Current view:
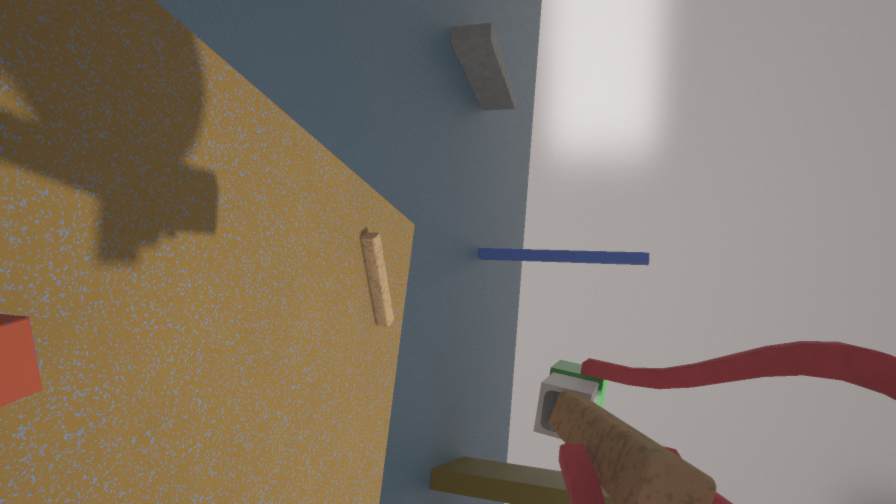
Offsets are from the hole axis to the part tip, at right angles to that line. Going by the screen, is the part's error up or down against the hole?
The error is up on the screen.
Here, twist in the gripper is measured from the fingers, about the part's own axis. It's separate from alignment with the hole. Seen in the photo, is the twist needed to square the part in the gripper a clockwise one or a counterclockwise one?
It's a counterclockwise twist.
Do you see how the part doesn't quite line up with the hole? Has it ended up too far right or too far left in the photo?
It's ended up too far right.
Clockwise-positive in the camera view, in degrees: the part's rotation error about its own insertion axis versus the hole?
13°
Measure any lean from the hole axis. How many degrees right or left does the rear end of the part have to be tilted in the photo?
20° left.
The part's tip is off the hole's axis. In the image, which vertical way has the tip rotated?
Down
